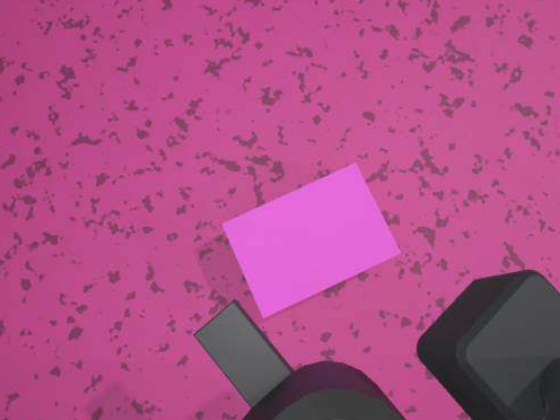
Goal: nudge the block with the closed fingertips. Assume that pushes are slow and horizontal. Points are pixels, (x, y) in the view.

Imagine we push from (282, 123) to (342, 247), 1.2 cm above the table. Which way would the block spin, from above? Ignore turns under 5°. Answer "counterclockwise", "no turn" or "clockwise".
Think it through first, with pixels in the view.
In the view, it goes mostly down.
The center of mass is at (309, 240).
The push's line passes right of the center of mass.
Pushing down, right of the center of mass, turns it clockwise.
Answer: clockwise
